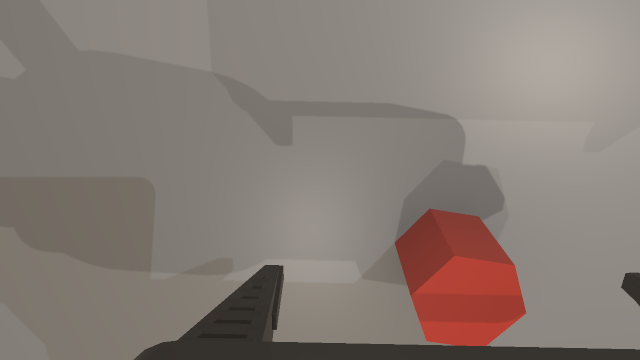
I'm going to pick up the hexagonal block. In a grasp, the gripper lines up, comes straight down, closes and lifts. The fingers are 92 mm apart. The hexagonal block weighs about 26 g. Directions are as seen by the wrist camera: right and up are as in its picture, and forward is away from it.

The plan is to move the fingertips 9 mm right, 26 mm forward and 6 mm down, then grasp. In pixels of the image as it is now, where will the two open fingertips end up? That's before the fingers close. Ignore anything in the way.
[317, 273] and [595, 279]

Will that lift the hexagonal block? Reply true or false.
true
